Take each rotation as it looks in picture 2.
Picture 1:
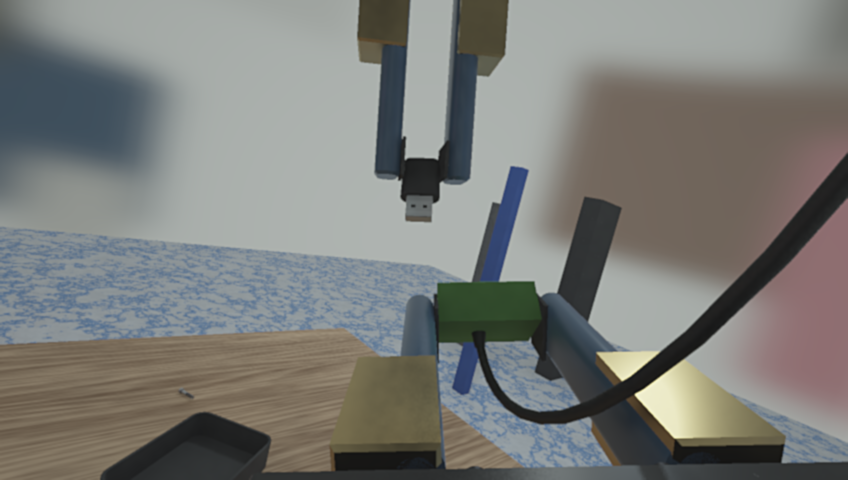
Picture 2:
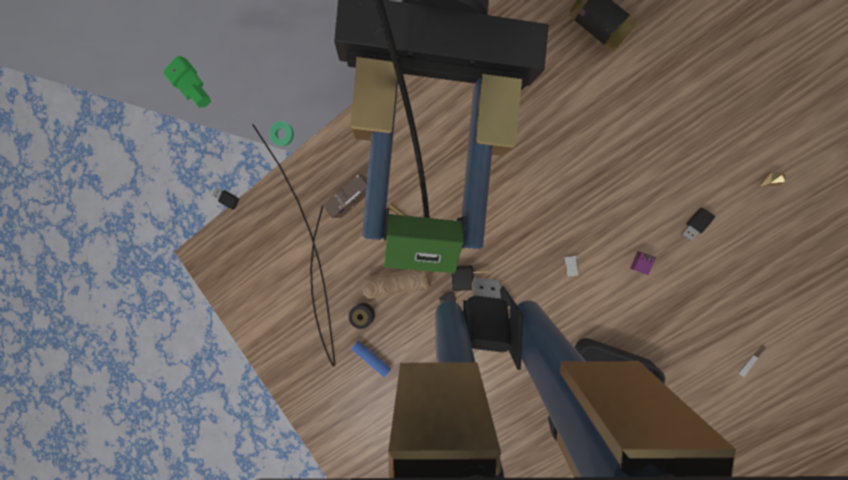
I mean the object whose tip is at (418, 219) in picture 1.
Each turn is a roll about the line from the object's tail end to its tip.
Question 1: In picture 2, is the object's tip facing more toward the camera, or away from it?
away

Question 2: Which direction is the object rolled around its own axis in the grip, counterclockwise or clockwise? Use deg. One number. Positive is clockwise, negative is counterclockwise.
8
